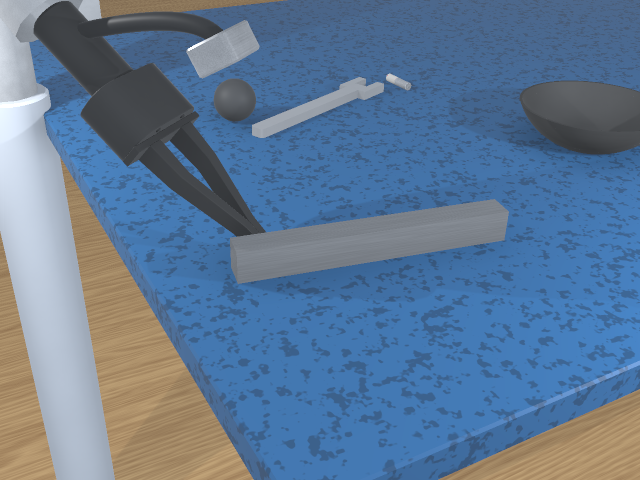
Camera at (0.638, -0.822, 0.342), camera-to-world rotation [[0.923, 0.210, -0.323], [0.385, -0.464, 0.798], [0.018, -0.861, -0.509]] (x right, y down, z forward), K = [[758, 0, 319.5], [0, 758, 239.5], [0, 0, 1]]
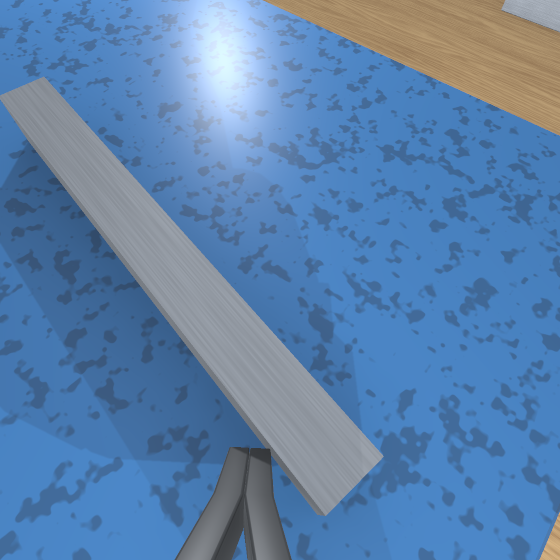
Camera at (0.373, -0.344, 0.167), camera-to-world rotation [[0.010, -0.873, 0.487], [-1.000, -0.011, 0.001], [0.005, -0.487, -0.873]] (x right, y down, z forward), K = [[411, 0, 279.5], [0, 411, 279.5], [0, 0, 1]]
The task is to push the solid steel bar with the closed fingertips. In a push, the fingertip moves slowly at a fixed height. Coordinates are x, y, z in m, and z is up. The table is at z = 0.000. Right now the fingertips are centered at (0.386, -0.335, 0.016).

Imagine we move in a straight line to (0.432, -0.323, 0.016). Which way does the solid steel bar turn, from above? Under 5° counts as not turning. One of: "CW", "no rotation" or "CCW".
CCW

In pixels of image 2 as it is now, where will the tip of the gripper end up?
(225, 336)

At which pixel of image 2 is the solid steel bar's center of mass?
(153, 251)

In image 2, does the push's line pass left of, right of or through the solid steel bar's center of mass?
Right of it

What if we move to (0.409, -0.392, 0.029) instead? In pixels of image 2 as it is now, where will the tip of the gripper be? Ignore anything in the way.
(422, 387)

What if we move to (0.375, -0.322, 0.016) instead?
(209, 500)
